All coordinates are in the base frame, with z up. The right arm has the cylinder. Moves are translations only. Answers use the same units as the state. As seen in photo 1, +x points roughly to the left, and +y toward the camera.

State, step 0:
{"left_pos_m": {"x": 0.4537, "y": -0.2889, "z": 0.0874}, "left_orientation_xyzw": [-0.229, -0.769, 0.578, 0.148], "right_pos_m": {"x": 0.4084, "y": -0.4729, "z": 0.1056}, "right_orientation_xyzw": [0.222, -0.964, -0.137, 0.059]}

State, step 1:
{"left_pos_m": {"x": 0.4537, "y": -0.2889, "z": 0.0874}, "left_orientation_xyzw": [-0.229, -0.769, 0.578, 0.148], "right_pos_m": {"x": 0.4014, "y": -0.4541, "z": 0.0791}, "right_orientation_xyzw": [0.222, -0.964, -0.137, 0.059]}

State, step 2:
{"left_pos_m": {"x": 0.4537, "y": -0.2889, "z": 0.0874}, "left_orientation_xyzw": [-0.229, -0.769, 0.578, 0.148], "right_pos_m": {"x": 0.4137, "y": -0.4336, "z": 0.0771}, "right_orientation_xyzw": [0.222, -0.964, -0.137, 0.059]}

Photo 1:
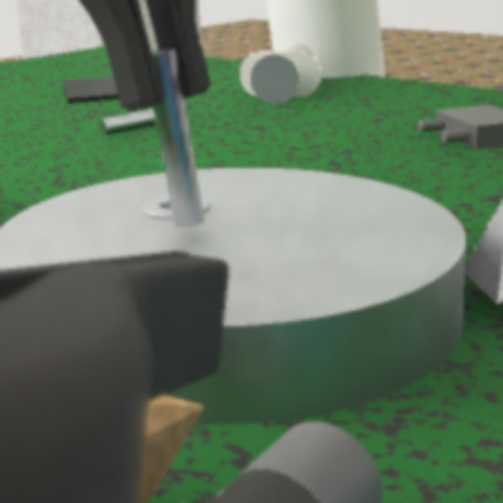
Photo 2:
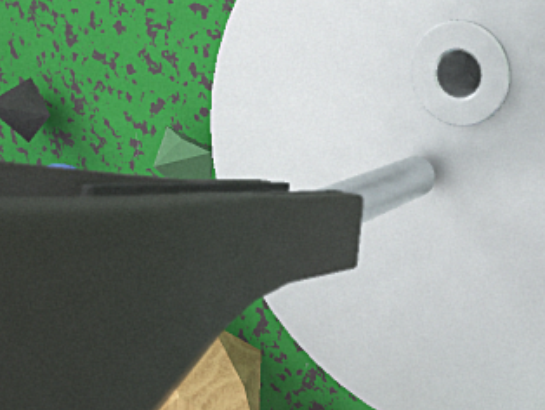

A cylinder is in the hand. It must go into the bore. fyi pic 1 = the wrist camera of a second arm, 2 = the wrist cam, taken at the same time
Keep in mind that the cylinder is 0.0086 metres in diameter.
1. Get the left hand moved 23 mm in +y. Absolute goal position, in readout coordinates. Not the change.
{"x": 0.4537, "y": -0.2659, "z": 0.0874}

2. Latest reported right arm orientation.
[0.222, -0.964, -0.137, 0.059]

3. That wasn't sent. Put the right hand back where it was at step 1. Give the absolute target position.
{"x": 0.4014, "y": -0.4541, "z": 0.0791}
